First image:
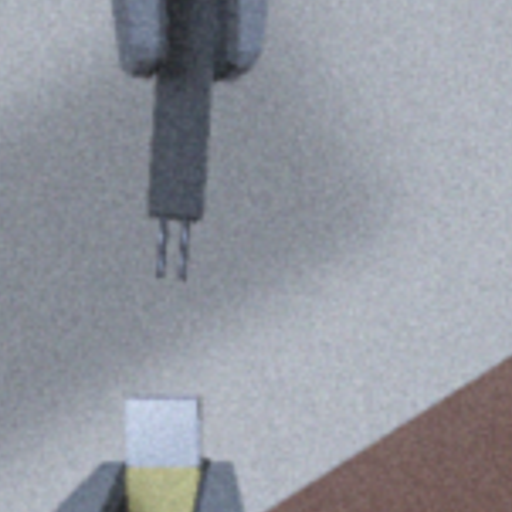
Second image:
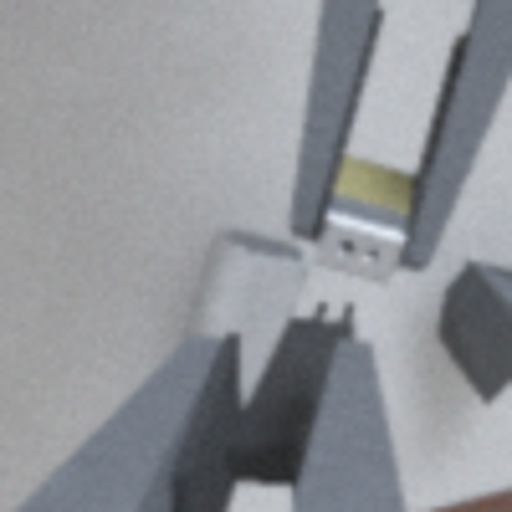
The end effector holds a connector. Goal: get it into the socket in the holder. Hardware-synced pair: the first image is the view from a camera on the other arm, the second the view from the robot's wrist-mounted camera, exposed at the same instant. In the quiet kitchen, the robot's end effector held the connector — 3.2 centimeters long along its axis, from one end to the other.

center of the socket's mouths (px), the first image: (164, 394)
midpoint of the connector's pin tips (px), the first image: (171, 279)
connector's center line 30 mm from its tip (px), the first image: (187, 14)
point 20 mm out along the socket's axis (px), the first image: (162, 219)
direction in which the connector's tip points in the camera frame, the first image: [-0.07, 1.00, 0.06]
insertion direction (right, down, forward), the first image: [0.00, 0.99, 0.12]
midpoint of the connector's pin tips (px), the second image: (336, 306)
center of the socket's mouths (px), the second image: (359, 250)
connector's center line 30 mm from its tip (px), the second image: (271, 455)
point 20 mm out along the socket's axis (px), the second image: (343, 320)
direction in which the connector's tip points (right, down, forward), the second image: [0.09, -0.38, 0.92]
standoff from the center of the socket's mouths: 13.3 mm
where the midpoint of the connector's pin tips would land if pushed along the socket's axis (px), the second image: (347, 261)
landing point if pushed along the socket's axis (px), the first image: (172, 394)
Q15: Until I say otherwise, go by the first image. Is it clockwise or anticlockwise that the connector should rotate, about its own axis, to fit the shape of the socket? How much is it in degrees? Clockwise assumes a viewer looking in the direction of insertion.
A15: Unclear from this view: somewhere between 21 degrees clockwise and 15 degrees anticlockwise. I'd look again from closer, or from another side.
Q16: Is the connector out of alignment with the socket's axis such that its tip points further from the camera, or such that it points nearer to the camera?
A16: nearer
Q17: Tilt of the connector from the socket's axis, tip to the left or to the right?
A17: left
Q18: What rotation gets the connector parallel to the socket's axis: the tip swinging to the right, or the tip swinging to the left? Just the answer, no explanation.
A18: right
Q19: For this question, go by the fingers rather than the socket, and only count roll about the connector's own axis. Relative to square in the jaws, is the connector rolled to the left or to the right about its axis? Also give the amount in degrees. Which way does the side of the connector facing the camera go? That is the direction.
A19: Hard to tell from this view: somewhere between 19 degrees left and 17 degrees right. A closer look or another angle would help.
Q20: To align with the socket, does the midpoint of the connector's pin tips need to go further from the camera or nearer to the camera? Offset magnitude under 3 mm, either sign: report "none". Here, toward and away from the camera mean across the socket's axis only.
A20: none
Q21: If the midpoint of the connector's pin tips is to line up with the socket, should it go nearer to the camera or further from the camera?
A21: nearer
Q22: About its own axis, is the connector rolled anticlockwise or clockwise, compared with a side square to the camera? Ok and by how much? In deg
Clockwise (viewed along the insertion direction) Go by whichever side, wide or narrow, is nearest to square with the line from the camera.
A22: Can't tell exactly from this view: somewhere between 1 degree clockwise and 50 degrees anticlockwise. I'd look again from closer, or from another side.
